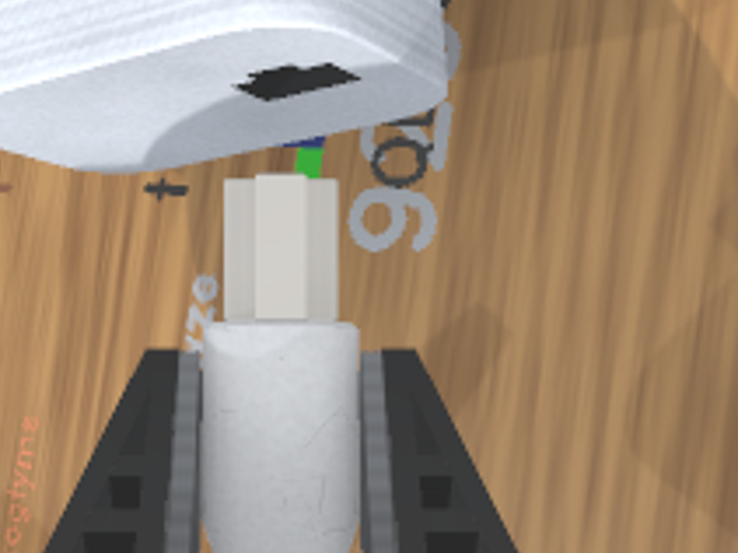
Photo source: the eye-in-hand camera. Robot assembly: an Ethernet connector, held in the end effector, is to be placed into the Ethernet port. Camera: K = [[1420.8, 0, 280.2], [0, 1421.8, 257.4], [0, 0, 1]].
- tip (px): (280, 184)
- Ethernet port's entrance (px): (296, 82)
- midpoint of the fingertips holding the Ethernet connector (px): (280, 393)
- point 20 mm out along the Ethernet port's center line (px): (307, 264)
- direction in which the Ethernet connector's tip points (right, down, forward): [0.00, -0.99, 0.16]
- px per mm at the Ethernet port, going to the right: 9.2
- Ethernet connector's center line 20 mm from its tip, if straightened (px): (290, 375)
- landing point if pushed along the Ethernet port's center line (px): (274, 76)

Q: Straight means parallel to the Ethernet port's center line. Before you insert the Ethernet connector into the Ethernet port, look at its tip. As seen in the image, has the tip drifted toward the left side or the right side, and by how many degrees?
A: The right side, 3 degrees

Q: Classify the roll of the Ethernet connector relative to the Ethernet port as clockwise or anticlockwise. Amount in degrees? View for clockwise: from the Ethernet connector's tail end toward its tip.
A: 32 deg clockwise

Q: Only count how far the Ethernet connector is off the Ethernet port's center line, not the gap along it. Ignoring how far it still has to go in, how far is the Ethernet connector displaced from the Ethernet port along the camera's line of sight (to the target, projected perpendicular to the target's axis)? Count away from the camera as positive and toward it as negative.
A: -3 mm
